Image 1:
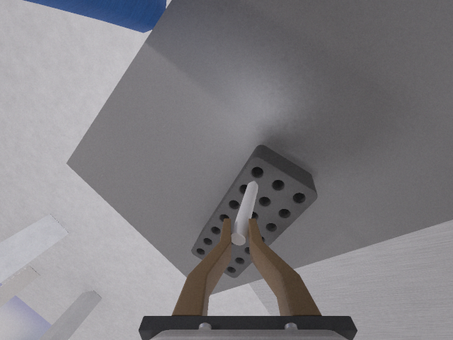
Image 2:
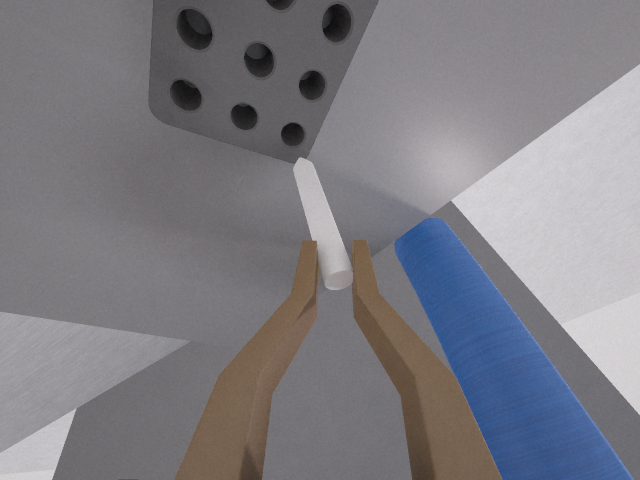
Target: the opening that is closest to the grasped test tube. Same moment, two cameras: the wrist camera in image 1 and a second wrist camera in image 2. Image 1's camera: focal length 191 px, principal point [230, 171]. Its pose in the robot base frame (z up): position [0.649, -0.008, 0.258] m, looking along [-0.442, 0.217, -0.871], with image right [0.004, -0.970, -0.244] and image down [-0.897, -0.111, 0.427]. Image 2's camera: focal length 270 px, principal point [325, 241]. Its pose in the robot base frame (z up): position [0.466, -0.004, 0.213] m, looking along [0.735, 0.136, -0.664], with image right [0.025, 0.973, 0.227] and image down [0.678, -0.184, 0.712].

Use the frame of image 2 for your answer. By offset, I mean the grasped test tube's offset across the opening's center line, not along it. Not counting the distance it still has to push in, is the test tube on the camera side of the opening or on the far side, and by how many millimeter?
On the far side, 2 mm.

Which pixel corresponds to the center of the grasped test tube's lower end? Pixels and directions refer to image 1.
[254, 182]

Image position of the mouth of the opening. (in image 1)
[257, 172]

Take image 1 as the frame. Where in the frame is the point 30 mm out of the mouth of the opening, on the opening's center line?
[253, 184]

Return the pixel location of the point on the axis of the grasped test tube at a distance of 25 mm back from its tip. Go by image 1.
[250, 194]

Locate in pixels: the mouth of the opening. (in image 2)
[293, 135]

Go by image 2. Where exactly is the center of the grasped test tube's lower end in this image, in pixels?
[300, 159]

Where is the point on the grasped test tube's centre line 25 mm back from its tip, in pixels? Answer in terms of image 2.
[308, 184]

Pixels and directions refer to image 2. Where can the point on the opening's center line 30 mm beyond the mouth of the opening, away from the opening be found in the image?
[301, 160]

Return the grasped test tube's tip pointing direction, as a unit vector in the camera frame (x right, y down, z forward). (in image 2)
[-0.23, -0.71, 0.66]

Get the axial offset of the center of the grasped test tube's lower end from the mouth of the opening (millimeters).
26

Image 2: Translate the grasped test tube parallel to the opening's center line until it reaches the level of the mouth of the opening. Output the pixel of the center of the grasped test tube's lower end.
[293, 138]

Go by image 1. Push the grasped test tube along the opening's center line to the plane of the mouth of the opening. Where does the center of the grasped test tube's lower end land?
[257, 171]
